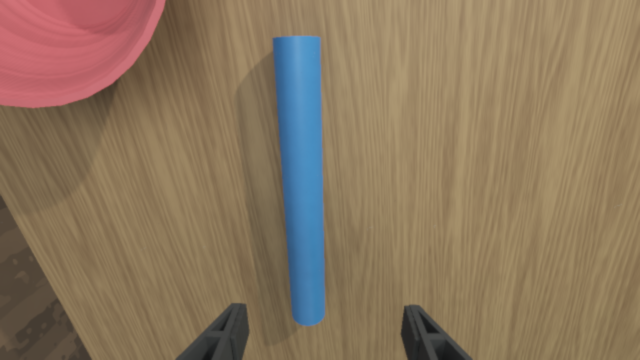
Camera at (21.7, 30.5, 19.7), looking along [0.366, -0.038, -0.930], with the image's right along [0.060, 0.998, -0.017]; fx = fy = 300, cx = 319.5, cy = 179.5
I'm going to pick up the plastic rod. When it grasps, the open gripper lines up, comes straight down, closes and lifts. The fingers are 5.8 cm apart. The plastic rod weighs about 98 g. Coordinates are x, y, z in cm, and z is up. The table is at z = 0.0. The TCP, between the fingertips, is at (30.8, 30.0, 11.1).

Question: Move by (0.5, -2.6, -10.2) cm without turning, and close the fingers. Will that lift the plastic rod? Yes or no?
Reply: Yes

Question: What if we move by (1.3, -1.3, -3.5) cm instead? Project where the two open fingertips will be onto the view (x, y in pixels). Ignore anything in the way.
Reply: (242, 283) and (357, 284)

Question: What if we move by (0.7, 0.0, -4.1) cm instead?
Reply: (269, 264) and (382, 265)

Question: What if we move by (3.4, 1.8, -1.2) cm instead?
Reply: (303, 353) and (431, 354)
